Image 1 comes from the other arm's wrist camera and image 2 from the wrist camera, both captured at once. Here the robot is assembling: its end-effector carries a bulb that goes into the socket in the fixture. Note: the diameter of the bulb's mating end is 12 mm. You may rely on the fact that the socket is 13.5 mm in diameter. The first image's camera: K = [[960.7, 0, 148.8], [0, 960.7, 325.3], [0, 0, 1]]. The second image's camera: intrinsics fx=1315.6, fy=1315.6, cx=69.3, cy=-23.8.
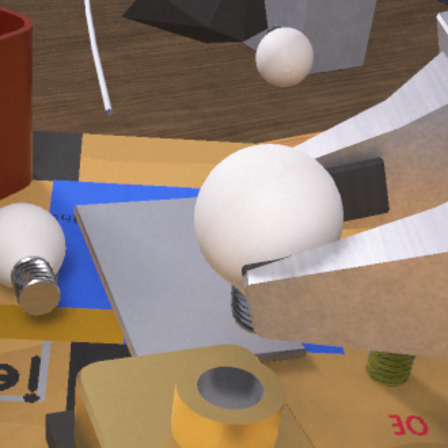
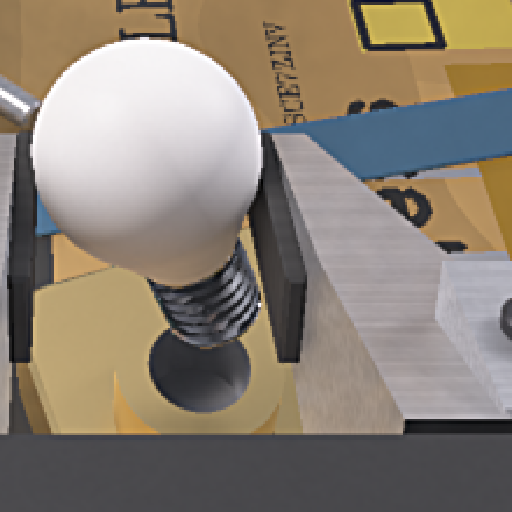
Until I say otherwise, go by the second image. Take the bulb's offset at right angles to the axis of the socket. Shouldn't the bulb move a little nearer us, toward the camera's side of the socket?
No
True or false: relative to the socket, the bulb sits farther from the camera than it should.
False
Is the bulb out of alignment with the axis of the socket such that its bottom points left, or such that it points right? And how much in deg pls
Right, 21 degrees
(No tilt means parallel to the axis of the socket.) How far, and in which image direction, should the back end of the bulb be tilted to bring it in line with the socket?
21° to the right
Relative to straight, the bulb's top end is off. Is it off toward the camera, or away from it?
away
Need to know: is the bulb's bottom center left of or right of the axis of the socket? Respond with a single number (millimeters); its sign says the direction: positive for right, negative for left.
1.0
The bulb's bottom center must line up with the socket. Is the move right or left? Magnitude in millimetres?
Left, 1.0 mm
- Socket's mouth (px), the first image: (230, 387)
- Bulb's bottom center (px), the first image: (261, 311)
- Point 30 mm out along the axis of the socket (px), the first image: (250, 261)
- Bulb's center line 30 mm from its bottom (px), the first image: (268, 206)
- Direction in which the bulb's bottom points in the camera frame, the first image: [0.06, 0.56, 0.83]
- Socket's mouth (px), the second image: (199, 365)
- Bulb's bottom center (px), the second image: (215, 308)
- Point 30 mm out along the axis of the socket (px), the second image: (217, 226)
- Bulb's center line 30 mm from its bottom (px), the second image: (136, 132)
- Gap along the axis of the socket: 18.9 mm
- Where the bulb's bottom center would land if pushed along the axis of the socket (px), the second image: (204, 391)
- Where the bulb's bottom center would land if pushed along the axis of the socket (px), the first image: (248, 387)
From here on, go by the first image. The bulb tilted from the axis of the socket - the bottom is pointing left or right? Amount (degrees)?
Right, 4 degrees
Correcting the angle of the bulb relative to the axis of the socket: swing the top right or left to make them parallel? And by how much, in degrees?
Right, 4 degrees
